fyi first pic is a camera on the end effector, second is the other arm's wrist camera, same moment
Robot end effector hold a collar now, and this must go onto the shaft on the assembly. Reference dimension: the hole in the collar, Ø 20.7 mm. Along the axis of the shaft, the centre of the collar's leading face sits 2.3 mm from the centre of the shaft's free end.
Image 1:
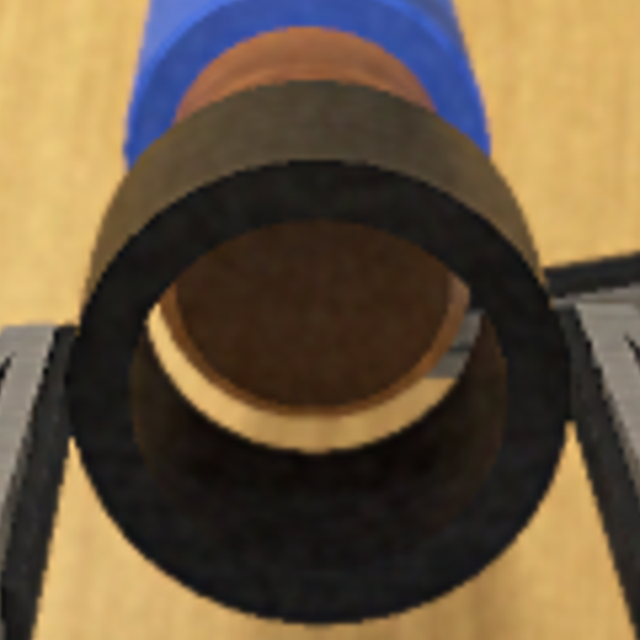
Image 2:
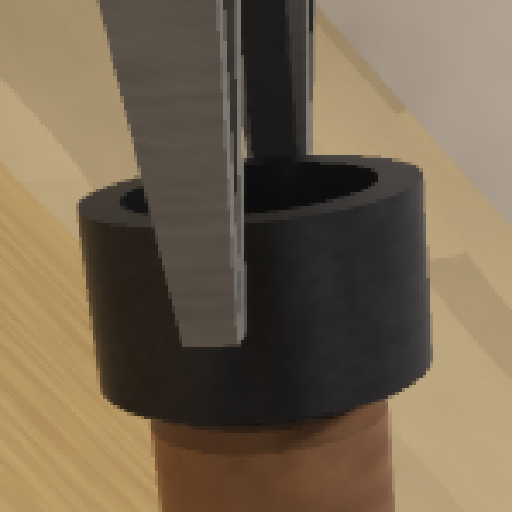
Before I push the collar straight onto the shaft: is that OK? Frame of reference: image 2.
Yes. It's lined up and straight, so guide it straight on.
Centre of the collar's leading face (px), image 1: (312, 294)
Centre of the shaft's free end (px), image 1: (312, 280)
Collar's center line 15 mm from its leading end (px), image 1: (317, 396)
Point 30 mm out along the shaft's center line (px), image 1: (322, 503)
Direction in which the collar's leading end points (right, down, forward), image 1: [0.07, -0.23, 0.97]
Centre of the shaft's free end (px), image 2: (267, 396)
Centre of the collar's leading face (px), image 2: (264, 370)
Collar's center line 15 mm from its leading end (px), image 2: (248, 191)
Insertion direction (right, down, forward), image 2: [0.11, 0.94, 0.33]
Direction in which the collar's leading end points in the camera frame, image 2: [0.11, 0.94, 0.33]
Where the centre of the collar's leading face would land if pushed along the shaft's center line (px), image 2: (267, 396)
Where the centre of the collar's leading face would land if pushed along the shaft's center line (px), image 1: (312, 280)
